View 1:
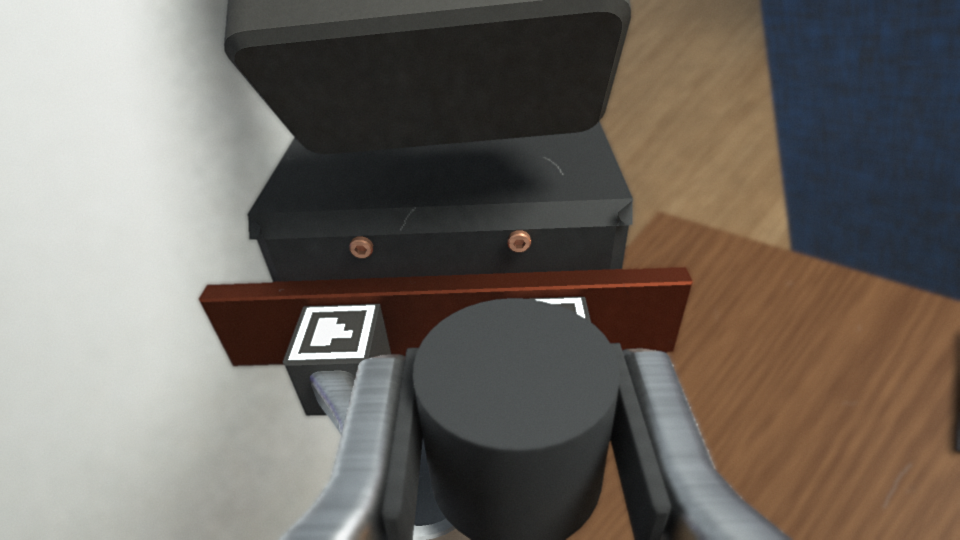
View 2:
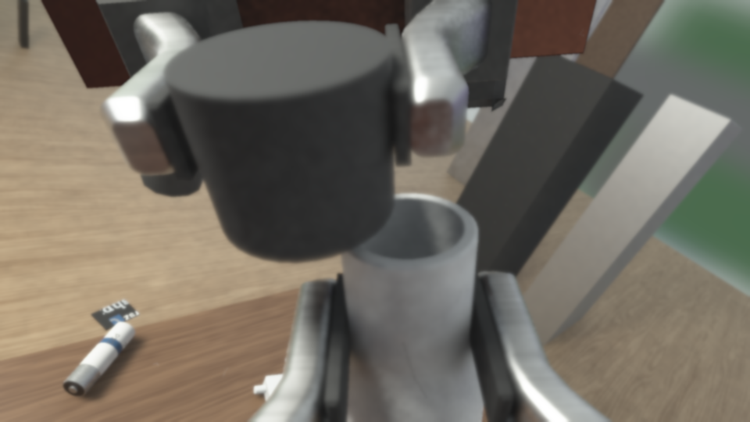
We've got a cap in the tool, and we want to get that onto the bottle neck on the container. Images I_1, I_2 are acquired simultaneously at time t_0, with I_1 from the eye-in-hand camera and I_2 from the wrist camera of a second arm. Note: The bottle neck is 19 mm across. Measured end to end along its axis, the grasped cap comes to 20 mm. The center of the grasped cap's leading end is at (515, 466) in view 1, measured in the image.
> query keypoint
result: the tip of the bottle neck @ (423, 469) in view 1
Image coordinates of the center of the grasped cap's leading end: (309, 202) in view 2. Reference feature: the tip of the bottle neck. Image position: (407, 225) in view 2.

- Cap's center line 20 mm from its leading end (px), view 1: (514, 363)
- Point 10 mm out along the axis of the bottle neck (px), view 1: (414, 435)
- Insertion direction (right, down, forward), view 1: [0.04, 0.72, 0.70]
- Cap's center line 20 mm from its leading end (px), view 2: (280, 54)
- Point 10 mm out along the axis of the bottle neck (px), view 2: (405, 157)
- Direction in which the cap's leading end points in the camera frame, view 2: [0.05, 0.78, 0.63]
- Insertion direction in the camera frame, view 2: [0.05, 0.86, 0.51]
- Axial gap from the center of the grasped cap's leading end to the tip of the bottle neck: 3.5 mm
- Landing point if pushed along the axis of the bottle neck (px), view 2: (312, 223)
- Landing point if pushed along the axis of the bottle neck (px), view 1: (515, 477)
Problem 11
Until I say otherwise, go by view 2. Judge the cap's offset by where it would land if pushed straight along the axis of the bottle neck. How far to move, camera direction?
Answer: 2.6 mm toward the camera.
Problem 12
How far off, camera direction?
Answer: 2.6 mm too far from the camera.
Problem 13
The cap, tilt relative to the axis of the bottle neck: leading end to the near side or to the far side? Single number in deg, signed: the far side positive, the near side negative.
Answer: 8.4
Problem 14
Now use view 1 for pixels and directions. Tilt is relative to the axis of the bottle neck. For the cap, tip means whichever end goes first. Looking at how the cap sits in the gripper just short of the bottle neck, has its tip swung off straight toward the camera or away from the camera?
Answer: Its tip has swung 8.4° toward the camera.
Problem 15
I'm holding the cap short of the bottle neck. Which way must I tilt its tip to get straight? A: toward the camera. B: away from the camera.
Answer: B
